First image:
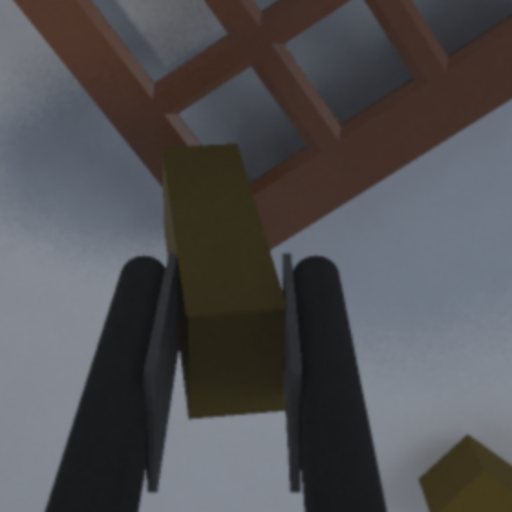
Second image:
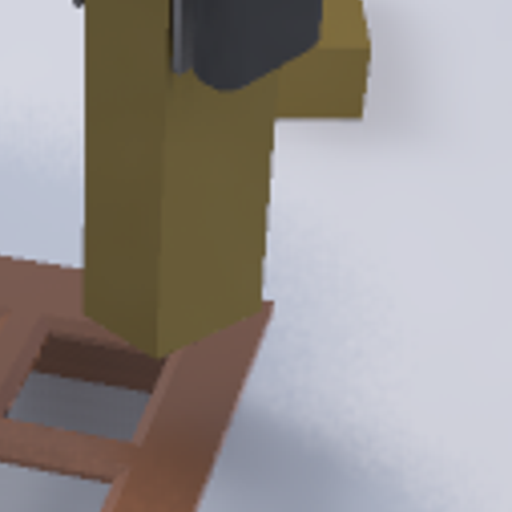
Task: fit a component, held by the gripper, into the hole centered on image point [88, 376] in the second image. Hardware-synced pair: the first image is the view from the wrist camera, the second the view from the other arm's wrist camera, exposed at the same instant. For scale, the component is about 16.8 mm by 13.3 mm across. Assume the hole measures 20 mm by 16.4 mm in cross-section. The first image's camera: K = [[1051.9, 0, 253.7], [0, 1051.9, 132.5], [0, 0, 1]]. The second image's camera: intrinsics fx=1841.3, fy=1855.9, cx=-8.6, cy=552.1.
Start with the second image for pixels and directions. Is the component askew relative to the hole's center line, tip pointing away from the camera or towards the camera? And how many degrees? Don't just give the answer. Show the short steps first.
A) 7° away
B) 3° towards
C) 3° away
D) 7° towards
Tip at [171, 314]
20 mm back along its center line: [178, 161]
If it were straight, that would be at [181, 165]
The difference has a component of 4.6 px away from the camera
At about 4.41 px/mm, that's 4.6 / 4.41 = 1.0 mm
Its back end leans asin(1.0 / 20) = 3° that way, so its tip points towards the camera
Answer: B
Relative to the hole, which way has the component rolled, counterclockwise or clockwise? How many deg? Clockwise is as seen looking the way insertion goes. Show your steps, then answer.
Across its tip, its midline runs from [118, 338] to [222, 291]
Matched to the hole, that would run from [154, 350] to [188, 280]
So it's rolled about 34° clockwise
Answer: clockwise, 34°
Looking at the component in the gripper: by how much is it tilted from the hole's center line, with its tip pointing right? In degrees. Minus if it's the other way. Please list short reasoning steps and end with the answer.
Tip at [171, 314]
20 mm back along its center line: [178, 161]
If it were straight, that would be at [181, 165]
The difference has a component of 3.2 px left
At about 8.83 px/mm, that's 3.2 / 8.83 = 0.4 mm
Its back end leans asin(0.4 / 20) = 1° that way, so its tip points right
Answer: 1
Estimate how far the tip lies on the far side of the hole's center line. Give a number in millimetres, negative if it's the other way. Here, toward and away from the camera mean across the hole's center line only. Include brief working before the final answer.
The second image: tip at [171, 314], hole at [88, 376]
The first image: tip at [200, 187], hole at [244, 133]
Let g be the gap along the axis, d the offset away from the second image's camera, and s the offset to the right in the second image
s ≈ 9.9 mm
In the second image it looks 7.7 mm out along the axis: 0.81 g + 0.58 d - 0.02 s = 7.7
In the first image it looks -9.7 mm across the axis (right is positive): 0.59 d - 0.81 s = -9.7
Solving: g = 11.8 mm, d = -2.8 mm
Answer: -2.8
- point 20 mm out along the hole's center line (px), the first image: [253, 178]
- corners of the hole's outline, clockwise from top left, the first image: [177, 116], [251, 68], [309, 149], [237, 195]
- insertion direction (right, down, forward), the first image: [-0.09, -0.39, 0.92]
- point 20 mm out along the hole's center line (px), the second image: [92, 238]
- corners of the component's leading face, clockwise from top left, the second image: [83, 316], [186, 271], [260, 313], [156, 361]
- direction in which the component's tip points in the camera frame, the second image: [0.02, 0.79, 0.62]
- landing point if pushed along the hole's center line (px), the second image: [166, 393]
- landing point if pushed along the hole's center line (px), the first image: [197, 160]
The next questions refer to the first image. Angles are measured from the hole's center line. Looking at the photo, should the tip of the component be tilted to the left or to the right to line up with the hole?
To the right.
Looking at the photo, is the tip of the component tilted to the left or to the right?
To the left.
